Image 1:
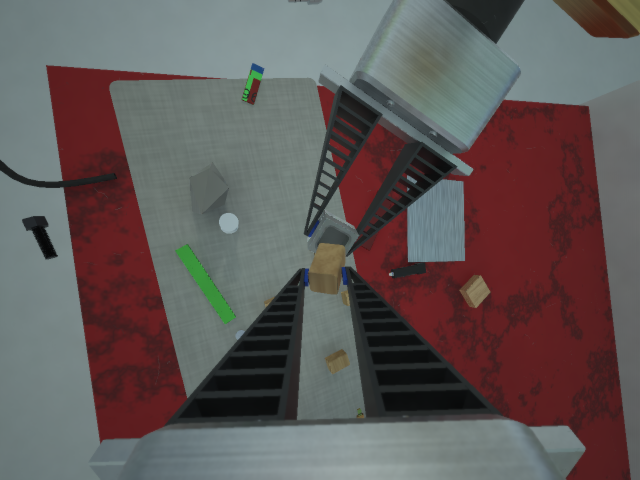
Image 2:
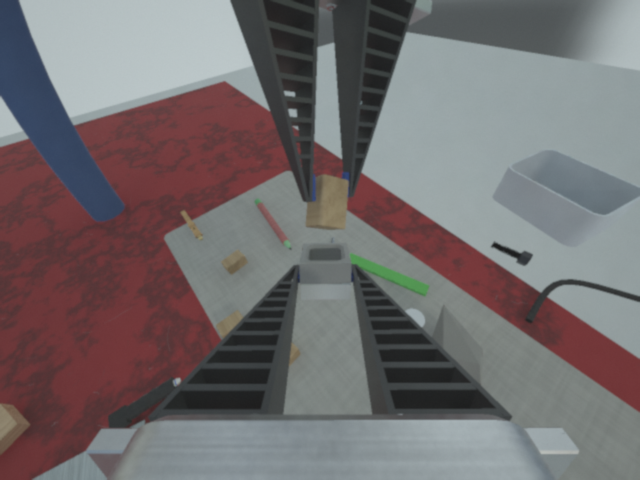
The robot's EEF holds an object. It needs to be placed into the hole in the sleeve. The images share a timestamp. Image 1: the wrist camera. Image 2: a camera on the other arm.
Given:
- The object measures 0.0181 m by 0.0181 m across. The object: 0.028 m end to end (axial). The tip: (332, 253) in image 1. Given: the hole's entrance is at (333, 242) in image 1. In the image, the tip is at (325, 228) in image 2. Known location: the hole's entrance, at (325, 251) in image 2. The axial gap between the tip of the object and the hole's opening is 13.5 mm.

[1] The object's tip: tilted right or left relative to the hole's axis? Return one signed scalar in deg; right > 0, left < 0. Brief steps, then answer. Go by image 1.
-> Tip at (332, 253)
20 mm back along its center line: (325, 274)
If it were straight, that would be at (335, 267)
The difference has a component of 11.1 px left
At about 1.61 px/mm, that's 11.1 / 1.61 = 6.9 mm
Its rear end leans asin(6.9 / 20) = 20° that way, so its tip points right
Answer: 20

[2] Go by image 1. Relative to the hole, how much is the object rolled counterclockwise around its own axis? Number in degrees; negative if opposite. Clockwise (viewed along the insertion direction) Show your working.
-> Across its tip, its midline runs from (320, 252) to (344, 255)
Matched to the hole, that would run from (321, 247) to (342, 259)
So it's rolled about 33° counterclockwise
Answer: 33

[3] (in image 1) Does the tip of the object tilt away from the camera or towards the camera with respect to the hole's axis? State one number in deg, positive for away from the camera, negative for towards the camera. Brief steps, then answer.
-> Tip at (332, 253)
20 mm back along its center line: (325, 274)
If it were straight, that would be at (335, 267)
The difference has a component of 6.8 px away from the camera
At about 1.43 px/mm, that's 6.8 / 1.43 = 4.8 mm
Its rear end leans asin(4.8 / 20) = 14° that way, so its tip points towards the camera
Answer: -14

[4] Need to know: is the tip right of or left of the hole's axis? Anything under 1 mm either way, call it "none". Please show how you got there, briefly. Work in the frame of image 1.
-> Tip at (332, 253), hole at (333, 242)
Gap along the axis ≈ 13.5 mm
Pushed straight in, it lands at (330, 246)
Its miss has a component of 3.2 px left
Scale that way ≈ 1.37 px/mm
Offset = 3.2 / 1.37 = 2.3 mm
Answer: Left
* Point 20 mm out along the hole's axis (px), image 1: (336, 253)
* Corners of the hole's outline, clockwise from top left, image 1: (328, 225), (351, 238), (337, 258), (315, 247)
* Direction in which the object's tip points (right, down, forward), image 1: [0.24, -0.62, 0.75]
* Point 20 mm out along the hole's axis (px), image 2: (324, 218)
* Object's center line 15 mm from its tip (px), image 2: (326, 202)
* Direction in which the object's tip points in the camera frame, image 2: [-0.07, 1.00, -0.04]
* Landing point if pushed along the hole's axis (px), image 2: (325, 249)
